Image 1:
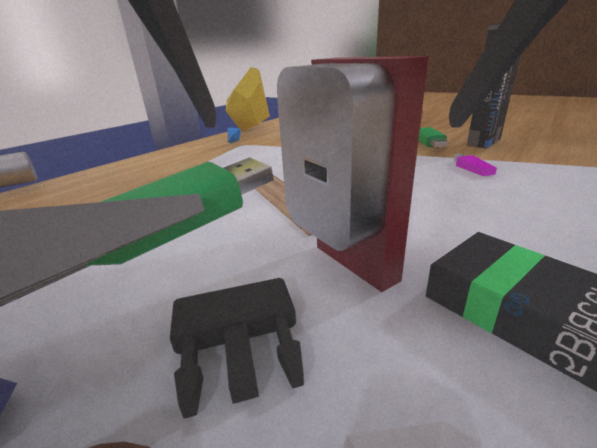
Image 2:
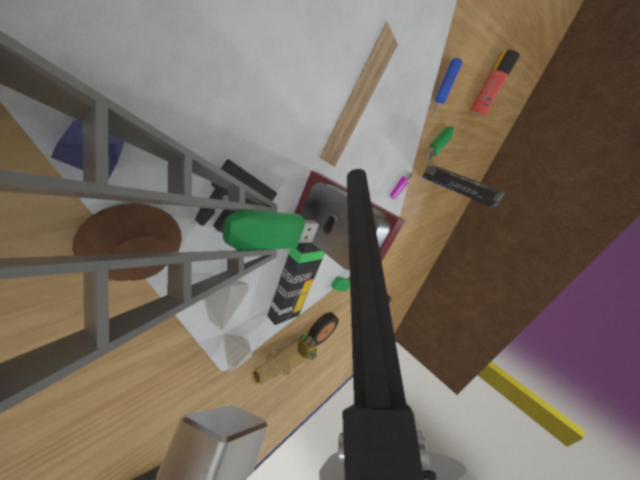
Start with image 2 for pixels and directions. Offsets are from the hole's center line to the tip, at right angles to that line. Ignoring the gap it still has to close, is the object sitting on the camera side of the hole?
Yes
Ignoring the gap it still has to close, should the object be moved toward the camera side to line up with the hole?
No
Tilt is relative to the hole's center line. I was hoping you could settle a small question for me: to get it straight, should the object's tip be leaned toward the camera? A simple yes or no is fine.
No
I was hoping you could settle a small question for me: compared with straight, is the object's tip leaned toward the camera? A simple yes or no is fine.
Yes
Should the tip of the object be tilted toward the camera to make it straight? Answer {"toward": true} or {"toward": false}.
{"toward": false}
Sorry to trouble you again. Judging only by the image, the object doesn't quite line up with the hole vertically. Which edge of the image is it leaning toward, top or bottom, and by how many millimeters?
Bottom, 4 mm
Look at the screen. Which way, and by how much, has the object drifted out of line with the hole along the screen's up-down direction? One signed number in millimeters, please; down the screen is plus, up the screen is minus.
+4 mm
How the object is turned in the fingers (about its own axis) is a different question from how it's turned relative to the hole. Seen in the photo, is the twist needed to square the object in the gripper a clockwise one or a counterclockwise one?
It's a counterclockwise twist.
